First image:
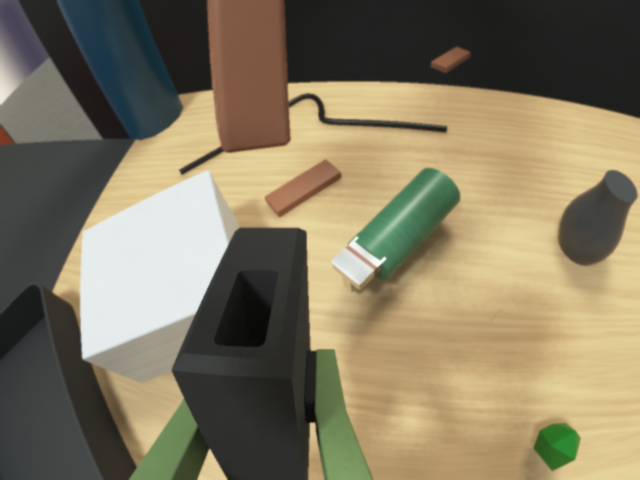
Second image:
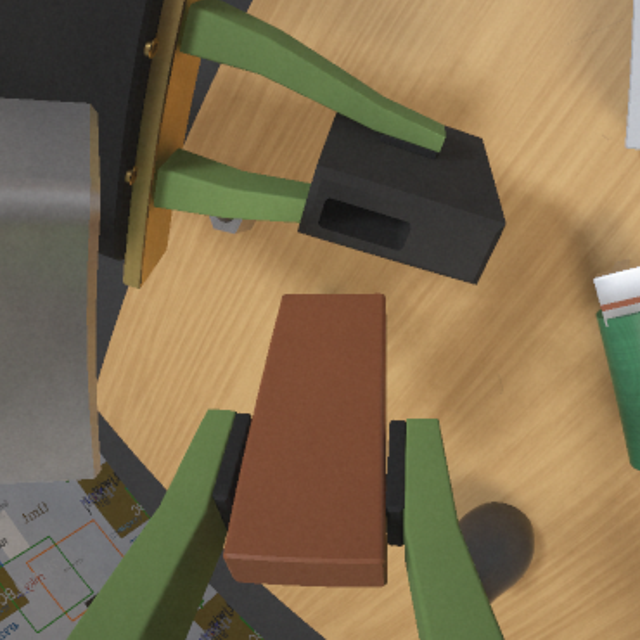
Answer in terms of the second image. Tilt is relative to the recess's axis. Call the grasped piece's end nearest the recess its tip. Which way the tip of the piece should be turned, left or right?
It should be turned to the right.
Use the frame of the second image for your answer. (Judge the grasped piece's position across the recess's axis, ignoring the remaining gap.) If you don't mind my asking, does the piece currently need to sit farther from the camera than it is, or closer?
closer
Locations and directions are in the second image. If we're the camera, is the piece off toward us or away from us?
away from us
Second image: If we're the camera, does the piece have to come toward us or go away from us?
toward us
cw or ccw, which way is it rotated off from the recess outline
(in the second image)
ccw
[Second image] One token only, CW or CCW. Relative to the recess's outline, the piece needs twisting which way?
CW
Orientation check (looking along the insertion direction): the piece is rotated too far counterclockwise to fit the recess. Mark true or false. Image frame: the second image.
True
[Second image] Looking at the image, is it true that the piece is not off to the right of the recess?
Yes
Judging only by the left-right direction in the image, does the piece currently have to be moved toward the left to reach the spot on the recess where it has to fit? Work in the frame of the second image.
No
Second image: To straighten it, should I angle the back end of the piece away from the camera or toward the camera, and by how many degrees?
Away from the camera, 2 degrees
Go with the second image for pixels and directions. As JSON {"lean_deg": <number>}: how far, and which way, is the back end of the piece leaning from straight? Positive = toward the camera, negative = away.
{"lean_deg": 2}
